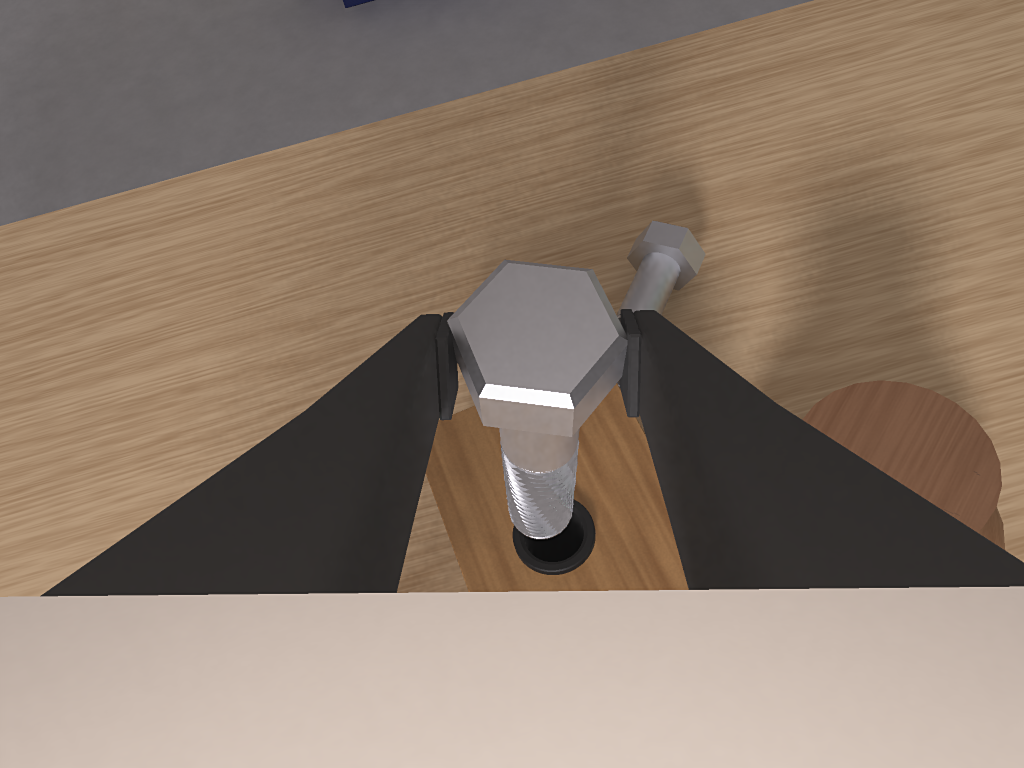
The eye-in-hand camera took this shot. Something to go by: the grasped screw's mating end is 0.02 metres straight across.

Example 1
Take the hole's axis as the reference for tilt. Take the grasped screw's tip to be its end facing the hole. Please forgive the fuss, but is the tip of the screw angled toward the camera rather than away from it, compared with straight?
No

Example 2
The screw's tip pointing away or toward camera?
away

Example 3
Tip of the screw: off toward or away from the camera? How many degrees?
Away, 9°

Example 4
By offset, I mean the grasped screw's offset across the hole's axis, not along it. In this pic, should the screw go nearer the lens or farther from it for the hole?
Farther

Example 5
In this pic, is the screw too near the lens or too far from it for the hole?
Too near

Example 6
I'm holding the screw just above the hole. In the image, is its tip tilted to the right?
No

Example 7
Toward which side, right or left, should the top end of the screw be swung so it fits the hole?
left

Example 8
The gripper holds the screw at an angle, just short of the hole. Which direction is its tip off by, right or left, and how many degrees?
Left, 5 degrees
